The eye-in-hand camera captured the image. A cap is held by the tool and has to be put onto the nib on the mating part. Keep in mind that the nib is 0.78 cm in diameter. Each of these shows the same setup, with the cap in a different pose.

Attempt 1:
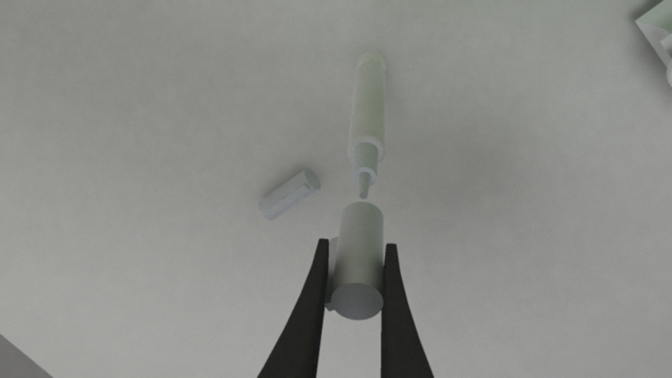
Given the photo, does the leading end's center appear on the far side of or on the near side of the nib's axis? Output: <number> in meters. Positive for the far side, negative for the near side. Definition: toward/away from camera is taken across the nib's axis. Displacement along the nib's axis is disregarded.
0.0025
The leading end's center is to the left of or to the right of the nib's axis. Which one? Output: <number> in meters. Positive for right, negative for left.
0.0000
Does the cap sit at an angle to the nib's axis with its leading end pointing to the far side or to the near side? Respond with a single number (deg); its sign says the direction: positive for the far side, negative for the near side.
0
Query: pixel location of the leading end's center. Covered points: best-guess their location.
[362, 218]
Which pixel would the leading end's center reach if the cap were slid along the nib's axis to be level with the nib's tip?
[362, 202]
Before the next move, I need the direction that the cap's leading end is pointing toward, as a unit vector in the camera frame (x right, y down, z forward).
[0.08, -0.56, 0.83]

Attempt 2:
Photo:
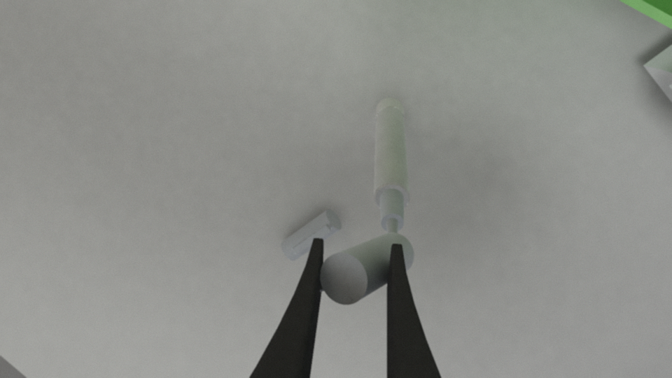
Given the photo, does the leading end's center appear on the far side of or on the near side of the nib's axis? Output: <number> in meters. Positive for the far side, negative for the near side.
-0.0038
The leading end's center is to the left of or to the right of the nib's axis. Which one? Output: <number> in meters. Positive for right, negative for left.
0.0002
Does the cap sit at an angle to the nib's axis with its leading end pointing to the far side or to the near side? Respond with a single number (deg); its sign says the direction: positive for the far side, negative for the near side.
26
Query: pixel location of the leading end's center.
[393, 253]
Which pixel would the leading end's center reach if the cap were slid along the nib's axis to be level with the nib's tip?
[393, 230]
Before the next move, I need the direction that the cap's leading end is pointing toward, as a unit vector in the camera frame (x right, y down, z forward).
[0.46, -0.08, 0.89]

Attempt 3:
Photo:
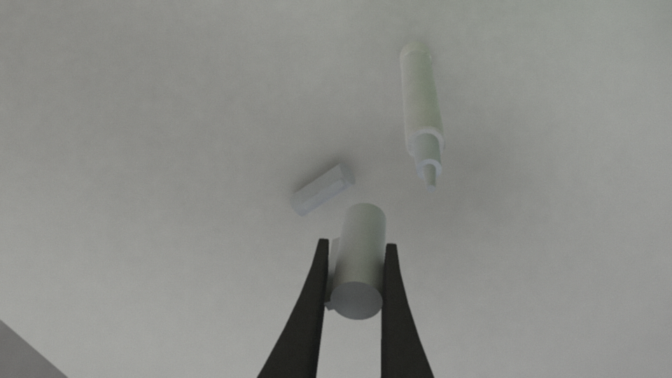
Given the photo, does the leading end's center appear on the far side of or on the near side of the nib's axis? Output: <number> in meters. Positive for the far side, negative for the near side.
0.0078
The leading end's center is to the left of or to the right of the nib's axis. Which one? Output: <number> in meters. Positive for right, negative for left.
-0.0178
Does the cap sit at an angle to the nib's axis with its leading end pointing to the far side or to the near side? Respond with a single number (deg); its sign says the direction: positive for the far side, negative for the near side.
1
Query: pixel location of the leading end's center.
[364, 220]
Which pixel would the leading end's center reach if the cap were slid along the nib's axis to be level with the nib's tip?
[365, 214]
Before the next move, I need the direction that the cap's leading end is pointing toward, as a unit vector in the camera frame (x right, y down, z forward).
[0.11, -0.54, 0.83]

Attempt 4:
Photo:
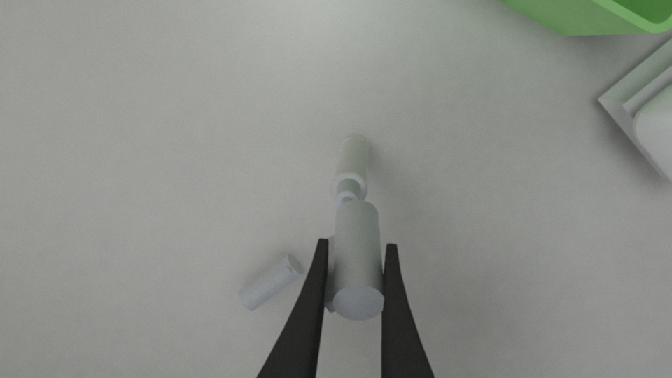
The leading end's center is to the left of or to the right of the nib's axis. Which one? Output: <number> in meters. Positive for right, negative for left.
0.0032
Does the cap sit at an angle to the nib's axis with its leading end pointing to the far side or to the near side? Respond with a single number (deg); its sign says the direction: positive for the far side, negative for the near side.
-21
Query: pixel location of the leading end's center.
[356, 216]
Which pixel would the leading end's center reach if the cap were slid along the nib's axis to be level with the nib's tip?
[357, 213]
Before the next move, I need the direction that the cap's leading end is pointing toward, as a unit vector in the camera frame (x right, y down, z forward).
[0.02, -0.59, 0.80]

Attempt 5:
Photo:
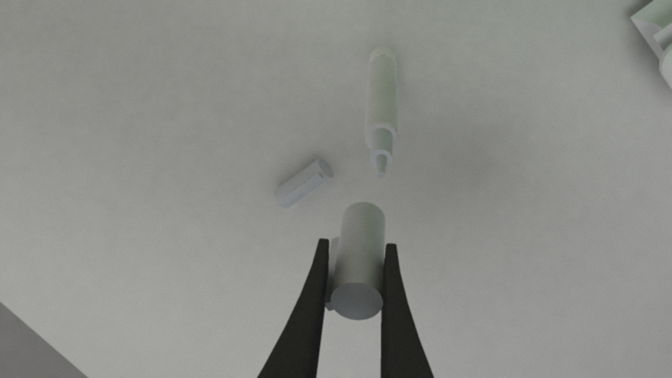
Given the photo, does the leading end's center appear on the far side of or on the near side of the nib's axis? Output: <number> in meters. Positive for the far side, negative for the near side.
-0.0003
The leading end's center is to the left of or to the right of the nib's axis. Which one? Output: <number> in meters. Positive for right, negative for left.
-0.0045
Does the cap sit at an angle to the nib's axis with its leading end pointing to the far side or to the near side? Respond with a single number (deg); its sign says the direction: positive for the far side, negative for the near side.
0
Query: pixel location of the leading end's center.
[363, 219]
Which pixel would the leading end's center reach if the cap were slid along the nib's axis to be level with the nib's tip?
[366, 173]
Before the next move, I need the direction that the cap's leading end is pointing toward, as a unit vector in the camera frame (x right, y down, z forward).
[0.10, -0.55, 0.83]

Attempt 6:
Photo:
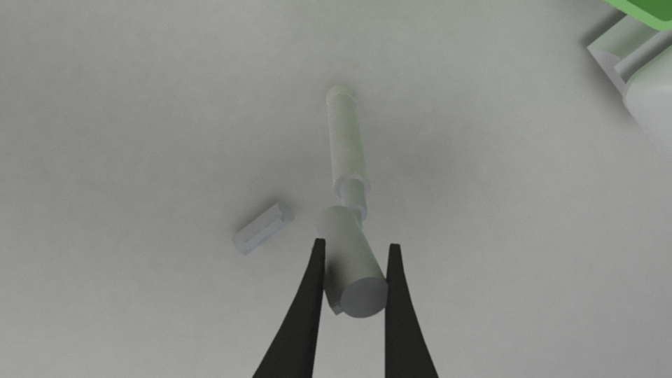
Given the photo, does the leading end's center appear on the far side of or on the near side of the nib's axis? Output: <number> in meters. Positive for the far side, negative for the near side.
-0.0071
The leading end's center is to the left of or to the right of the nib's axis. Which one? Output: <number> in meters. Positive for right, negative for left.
-0.0061
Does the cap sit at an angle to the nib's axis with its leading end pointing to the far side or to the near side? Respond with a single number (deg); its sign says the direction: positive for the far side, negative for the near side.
1
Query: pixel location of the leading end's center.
[335, 223]
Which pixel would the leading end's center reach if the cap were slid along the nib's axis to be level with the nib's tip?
[334, 215]
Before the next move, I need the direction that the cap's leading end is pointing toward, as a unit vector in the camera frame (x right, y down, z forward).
[-0.22, -0.49, 0.85]

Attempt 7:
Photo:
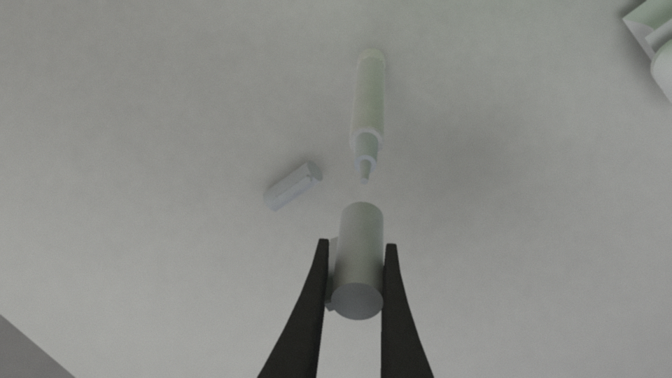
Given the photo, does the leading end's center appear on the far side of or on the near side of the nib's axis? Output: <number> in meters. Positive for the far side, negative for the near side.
0.0000
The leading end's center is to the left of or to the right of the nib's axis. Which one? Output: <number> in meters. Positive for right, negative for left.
0.0000
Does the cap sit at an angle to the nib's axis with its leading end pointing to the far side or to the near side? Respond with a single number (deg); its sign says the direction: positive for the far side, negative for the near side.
0
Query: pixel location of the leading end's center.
[362, 218]
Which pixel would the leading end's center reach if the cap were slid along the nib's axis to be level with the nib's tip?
[364, 181]
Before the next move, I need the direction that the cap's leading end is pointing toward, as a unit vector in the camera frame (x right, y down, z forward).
[0.08, -0.56, 0.83]

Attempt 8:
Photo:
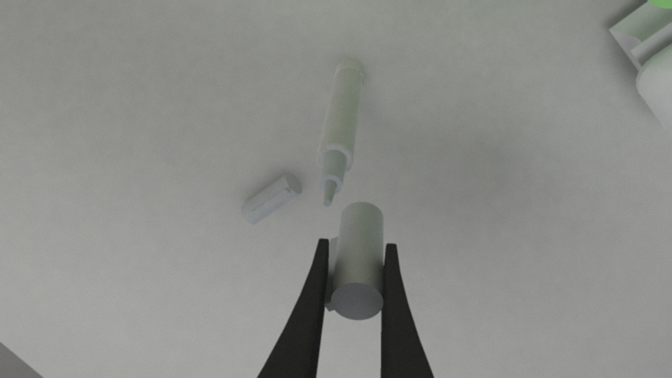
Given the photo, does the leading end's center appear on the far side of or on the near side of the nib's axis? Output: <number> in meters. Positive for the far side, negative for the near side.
-0.0012
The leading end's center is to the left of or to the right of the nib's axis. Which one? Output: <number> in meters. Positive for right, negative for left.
0.0100
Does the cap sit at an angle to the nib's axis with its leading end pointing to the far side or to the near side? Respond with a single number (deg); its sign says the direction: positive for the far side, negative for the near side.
0
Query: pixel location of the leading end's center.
[362, 218]
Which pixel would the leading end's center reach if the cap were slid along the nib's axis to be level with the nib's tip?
[363, 204]
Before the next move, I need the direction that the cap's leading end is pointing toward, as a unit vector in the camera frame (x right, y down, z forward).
[0.08, -0.56, 0.83]
